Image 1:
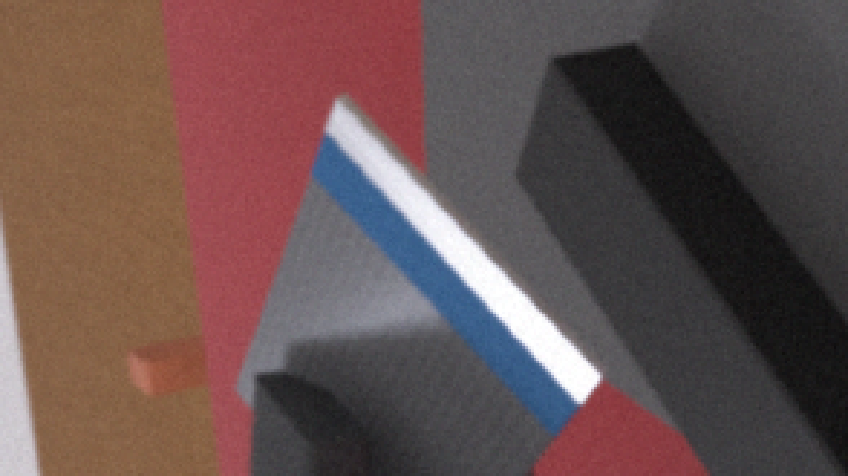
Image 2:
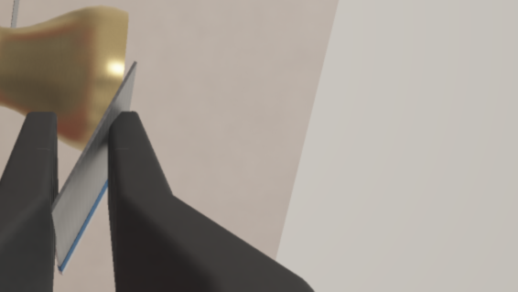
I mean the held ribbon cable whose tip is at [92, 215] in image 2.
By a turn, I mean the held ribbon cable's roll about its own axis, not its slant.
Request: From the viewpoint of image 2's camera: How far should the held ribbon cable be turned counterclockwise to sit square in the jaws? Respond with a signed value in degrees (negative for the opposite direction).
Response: 29
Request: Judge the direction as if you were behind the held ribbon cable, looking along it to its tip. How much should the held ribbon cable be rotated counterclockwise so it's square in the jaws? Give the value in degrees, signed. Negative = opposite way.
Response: 29
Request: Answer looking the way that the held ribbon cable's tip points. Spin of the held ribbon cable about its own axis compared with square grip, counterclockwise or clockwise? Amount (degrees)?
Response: clockwise, 29°
